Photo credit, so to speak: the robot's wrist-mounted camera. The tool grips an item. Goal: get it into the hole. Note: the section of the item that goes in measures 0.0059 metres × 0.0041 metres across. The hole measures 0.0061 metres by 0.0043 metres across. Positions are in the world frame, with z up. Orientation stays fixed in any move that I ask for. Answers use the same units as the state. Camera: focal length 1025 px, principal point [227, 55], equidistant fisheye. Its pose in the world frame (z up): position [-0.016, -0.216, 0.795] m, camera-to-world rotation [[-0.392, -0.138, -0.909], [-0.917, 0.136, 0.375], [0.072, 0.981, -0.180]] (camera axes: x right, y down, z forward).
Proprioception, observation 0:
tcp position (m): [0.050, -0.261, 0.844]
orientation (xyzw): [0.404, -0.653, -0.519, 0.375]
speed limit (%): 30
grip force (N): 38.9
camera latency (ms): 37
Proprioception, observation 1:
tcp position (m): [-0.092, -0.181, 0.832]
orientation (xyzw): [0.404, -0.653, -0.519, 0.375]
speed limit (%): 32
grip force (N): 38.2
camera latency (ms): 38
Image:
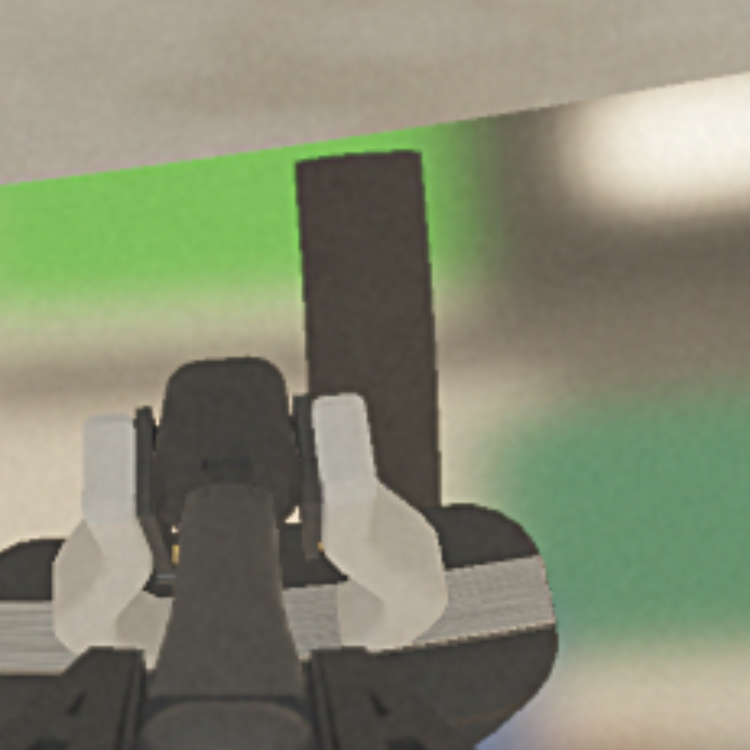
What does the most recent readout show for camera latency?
38 ms

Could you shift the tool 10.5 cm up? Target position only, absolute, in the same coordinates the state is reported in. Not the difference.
[-0.092, -0.181, 0.937]

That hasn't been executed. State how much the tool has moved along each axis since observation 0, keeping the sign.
[-0.142, 0.080, -0.012]
